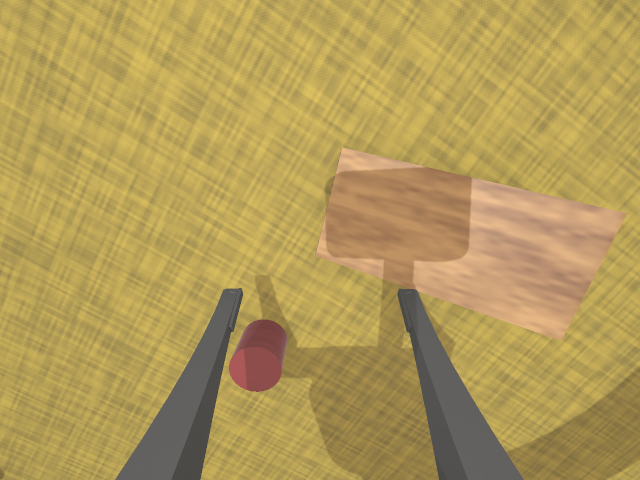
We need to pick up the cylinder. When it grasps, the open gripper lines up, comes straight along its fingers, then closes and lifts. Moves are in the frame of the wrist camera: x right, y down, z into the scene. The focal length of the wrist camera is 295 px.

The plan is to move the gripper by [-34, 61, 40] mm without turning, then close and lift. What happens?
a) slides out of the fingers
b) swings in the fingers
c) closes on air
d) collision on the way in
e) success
c
